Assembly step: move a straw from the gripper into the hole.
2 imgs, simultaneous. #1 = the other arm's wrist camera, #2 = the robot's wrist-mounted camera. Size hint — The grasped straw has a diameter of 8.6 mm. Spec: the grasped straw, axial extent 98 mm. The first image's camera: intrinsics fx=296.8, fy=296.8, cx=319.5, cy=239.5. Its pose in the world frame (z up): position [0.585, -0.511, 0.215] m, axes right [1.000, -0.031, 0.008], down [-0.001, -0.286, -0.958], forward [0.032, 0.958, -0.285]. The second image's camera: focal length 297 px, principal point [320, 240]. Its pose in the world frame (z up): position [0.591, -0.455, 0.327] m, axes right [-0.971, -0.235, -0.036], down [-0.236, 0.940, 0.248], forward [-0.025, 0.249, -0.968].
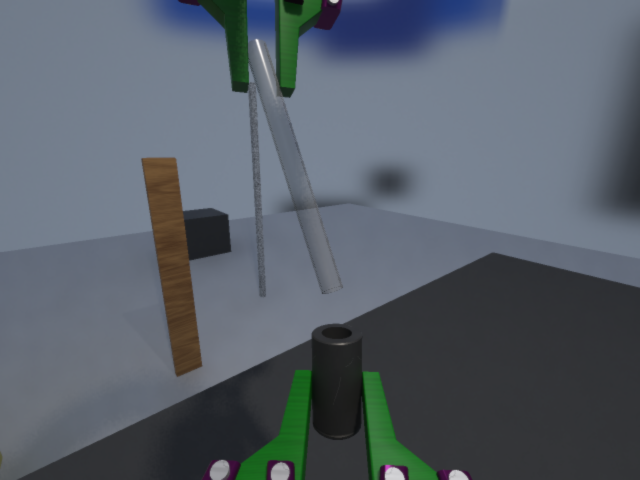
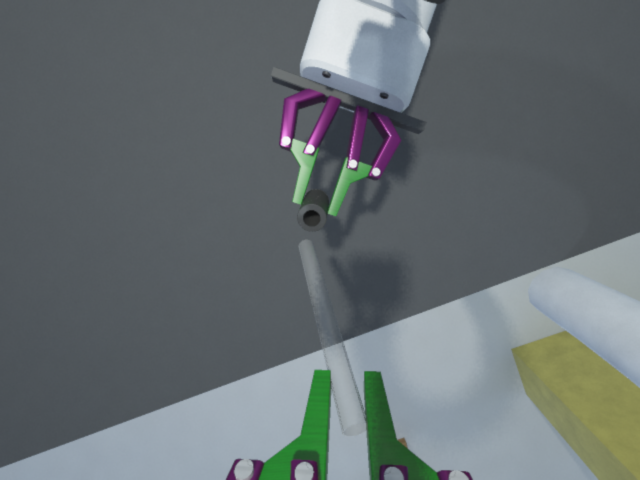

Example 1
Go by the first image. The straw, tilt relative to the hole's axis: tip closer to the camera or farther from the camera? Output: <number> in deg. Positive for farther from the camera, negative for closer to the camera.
-4

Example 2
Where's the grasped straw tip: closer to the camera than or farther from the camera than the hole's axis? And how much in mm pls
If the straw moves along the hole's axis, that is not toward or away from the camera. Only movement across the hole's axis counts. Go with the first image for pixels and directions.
12.4 mm farther

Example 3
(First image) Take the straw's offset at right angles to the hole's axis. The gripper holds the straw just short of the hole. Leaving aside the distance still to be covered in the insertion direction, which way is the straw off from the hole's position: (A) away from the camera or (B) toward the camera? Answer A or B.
A

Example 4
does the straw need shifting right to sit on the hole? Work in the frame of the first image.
yes

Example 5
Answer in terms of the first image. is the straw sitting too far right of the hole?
no
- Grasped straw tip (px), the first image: [332, 290]
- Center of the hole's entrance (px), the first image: [336, 332]
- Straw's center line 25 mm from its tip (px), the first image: [312, 228]
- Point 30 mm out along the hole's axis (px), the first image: [336, 246]
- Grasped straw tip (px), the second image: [306, 245]
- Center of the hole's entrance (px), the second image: [311, 218]
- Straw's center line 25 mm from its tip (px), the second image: [313, 274]
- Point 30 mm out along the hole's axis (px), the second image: [305, 240]
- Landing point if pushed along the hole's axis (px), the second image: [308, 237]
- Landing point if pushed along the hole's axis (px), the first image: [332, 319]
